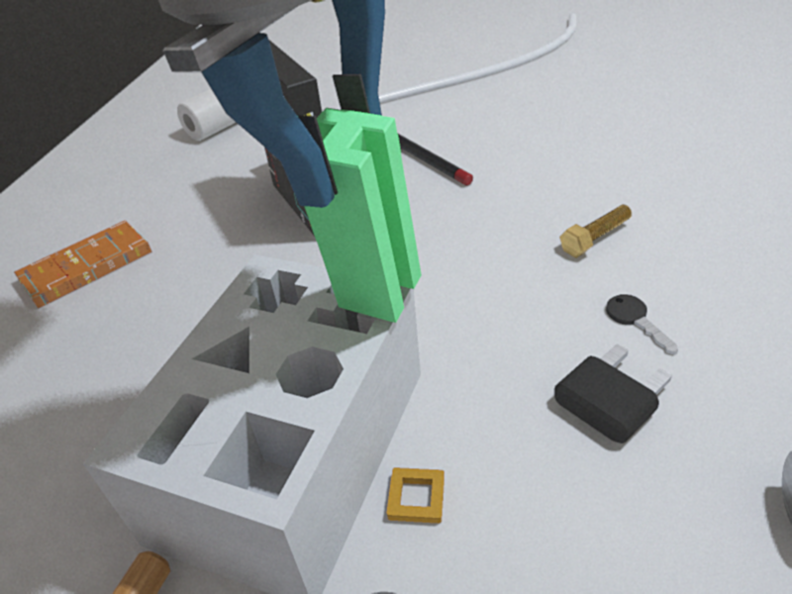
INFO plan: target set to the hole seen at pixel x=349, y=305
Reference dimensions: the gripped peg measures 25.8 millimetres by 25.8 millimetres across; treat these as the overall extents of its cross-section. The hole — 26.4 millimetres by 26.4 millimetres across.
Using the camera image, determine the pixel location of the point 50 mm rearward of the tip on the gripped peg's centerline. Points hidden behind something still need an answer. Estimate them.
(358, 201)
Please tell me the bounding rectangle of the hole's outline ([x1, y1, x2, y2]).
[309, 280, 388, 333]
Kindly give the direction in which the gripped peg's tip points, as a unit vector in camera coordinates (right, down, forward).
[0.14, 0.63, 0.76]
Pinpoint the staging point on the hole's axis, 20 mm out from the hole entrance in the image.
(343, 268)
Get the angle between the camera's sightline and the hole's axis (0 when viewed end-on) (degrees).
47.9 deg
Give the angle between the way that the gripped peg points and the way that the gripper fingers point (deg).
11.2 deg
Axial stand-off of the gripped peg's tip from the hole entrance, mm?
3.7 mm
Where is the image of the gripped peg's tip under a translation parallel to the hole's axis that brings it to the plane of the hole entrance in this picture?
(381, 298)
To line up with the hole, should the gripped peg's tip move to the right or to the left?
left
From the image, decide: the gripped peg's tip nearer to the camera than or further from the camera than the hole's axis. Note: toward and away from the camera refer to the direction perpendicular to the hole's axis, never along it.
further
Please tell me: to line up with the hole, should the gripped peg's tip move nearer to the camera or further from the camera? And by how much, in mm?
nearer, 1.2 mm
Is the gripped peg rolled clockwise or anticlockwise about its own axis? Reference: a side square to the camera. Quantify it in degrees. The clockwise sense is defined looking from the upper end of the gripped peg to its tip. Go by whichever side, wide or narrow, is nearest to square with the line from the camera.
clockwise, 35.9 deg
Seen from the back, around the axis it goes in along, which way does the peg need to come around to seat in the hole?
Counterclockwise
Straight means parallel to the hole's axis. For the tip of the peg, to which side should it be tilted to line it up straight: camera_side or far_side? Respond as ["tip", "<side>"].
["tip", "camera_side"]
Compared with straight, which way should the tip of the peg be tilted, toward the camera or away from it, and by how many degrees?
Toward the camera, 7.8°
